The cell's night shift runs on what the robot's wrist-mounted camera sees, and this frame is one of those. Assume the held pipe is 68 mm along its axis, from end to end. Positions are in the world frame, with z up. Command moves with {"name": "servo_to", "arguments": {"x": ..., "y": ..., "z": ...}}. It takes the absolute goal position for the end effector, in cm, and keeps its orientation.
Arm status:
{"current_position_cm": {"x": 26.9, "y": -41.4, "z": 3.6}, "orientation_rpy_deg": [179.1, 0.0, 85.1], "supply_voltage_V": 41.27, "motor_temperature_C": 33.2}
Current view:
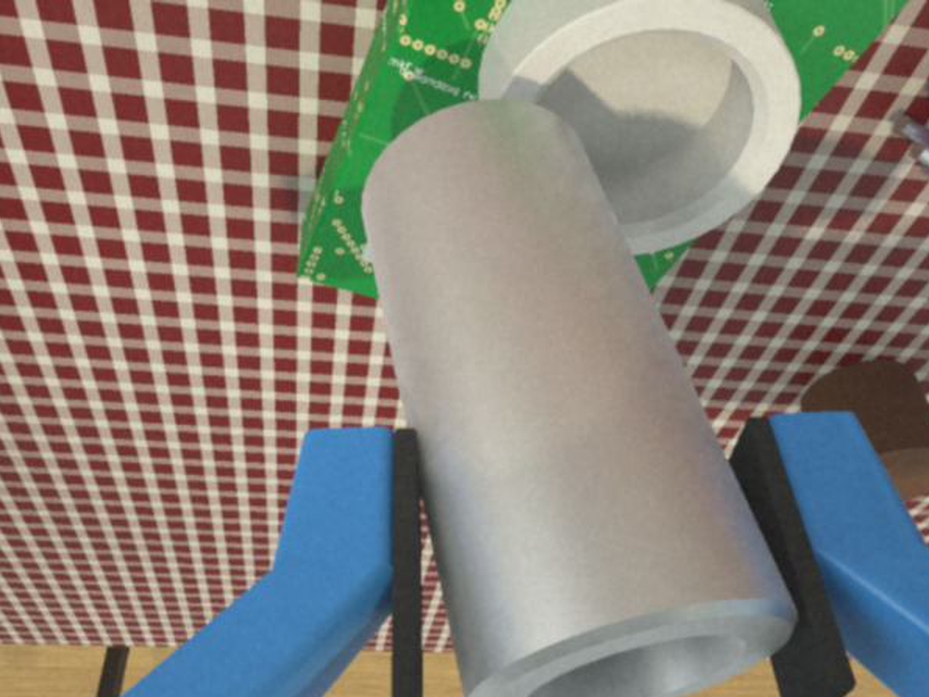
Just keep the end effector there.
{"name": "servo_to", "arguments": {"x": 26.9, "y": -41.4, "z": 3.6}}

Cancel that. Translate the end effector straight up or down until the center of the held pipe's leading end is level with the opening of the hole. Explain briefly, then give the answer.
Now at {"x": 26.9, "y": -41.4, "z": 3.6}
Move by {"x": 0.0, "y": 0.0, "z": -0.9}
x: 26.9 + 0.0 = 26.9
y: -41.4 + 0.0 = -41.4
z: 3.6 - 0.9 = 2.7
Answer: {"name": "servo_to", "arguments": {"x": 26.9, "y": -41.4, "z": 2.7}}
